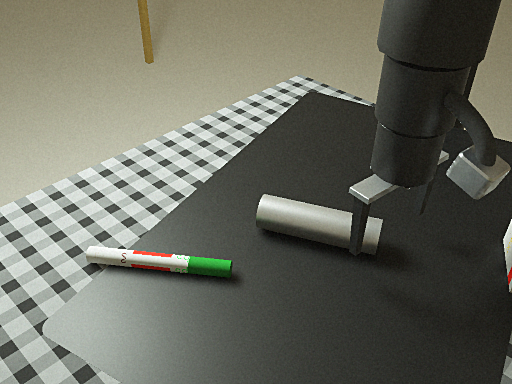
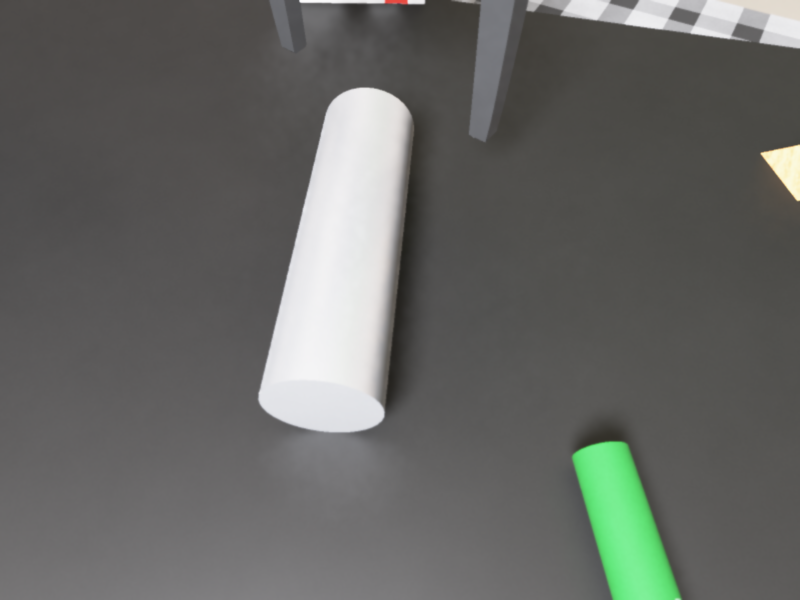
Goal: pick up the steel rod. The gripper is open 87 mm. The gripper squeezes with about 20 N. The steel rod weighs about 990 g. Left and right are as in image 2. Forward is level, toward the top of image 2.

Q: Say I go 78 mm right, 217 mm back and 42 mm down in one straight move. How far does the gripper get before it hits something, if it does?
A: About 36 mm
